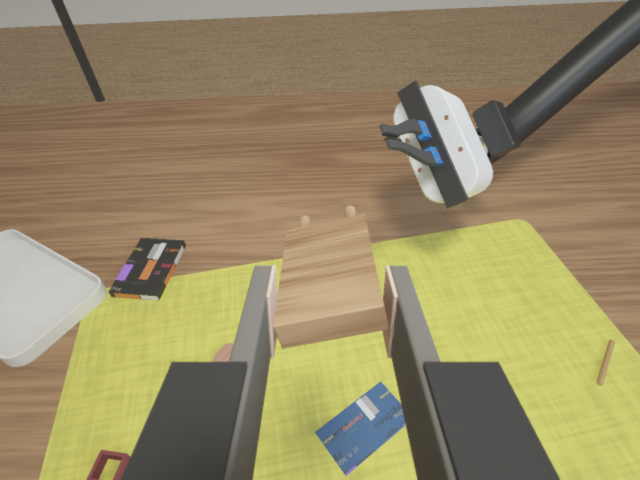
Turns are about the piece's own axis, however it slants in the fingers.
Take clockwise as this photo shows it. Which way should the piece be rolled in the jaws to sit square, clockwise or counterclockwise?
clockwise
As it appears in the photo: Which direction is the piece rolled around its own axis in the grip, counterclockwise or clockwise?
counterclockwise
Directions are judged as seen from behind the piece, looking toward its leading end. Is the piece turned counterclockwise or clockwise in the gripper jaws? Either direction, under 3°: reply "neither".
counterclockwise
